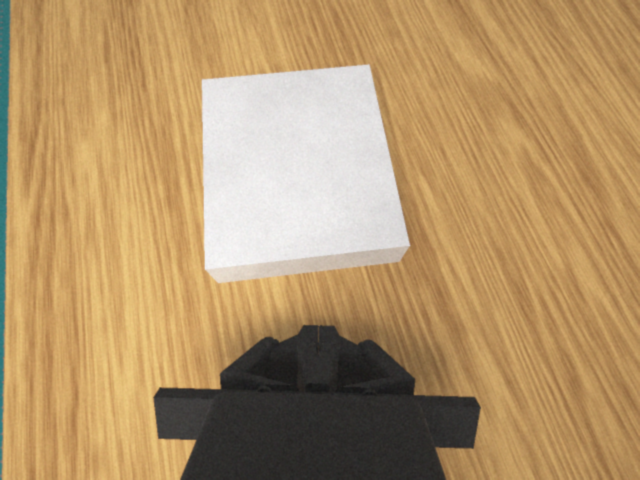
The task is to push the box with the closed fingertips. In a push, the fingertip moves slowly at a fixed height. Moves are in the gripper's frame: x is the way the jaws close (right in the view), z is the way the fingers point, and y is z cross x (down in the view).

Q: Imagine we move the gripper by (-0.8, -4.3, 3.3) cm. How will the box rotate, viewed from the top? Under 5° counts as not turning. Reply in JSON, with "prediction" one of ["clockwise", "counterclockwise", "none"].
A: {"prediction": "none"}

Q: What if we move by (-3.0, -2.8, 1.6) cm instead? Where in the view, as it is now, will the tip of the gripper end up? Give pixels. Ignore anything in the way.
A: (258, 269)

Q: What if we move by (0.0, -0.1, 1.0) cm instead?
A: (318, 329)

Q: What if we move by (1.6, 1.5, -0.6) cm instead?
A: (352, 379)
